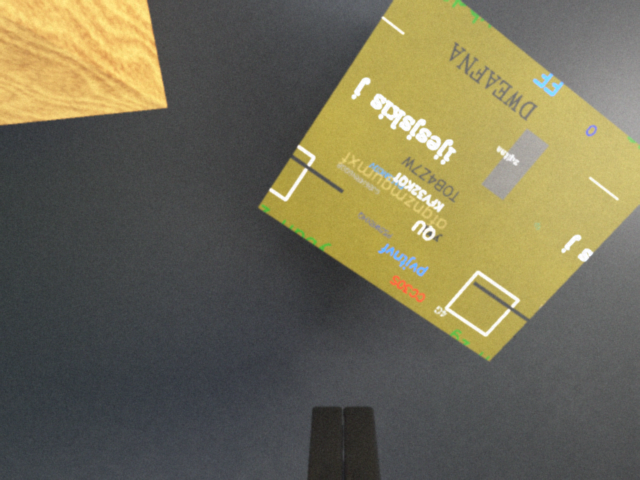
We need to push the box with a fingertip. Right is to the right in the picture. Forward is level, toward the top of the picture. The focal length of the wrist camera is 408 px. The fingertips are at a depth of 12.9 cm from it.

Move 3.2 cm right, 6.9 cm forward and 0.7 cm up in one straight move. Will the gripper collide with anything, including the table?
Yes.

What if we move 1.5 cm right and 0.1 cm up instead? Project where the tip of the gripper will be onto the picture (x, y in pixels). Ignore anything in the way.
(390, 429)
